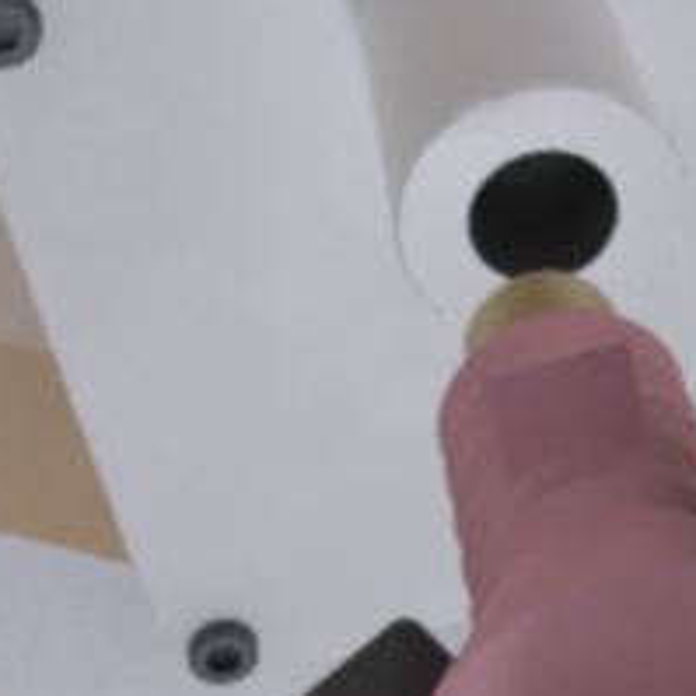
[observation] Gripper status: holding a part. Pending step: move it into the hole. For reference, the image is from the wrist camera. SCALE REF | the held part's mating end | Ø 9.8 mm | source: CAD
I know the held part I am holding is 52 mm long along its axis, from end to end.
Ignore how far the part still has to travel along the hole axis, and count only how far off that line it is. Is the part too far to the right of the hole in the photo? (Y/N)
N

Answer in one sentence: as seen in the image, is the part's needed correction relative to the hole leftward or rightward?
Its needed correction is rightward.

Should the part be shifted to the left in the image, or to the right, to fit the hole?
It should be shifted to the right.

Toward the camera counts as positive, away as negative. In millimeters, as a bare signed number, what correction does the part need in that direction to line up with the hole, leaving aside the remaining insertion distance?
-4.6

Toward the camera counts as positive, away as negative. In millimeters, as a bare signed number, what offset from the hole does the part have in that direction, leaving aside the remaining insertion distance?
4.6

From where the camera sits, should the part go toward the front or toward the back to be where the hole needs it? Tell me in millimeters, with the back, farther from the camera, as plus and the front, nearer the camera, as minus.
+4.6 mm
